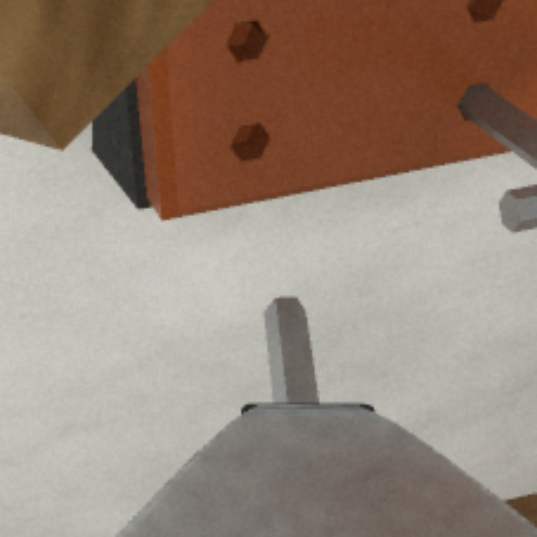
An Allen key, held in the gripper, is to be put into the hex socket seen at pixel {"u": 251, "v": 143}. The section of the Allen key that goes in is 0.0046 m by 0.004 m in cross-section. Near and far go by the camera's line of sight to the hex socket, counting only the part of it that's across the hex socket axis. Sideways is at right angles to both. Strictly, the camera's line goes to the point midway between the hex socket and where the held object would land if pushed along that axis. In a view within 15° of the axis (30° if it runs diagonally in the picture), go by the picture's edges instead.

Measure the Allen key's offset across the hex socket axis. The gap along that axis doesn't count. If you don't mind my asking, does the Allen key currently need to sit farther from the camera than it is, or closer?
closer

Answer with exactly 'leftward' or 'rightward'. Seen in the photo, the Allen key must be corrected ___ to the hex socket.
rightward

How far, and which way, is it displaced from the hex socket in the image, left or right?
9.0 mm left
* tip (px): [284, 310]
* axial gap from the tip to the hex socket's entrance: 25.7 mm
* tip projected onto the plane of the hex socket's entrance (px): [210, 209]
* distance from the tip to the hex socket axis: 9.7 mm
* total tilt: 18°
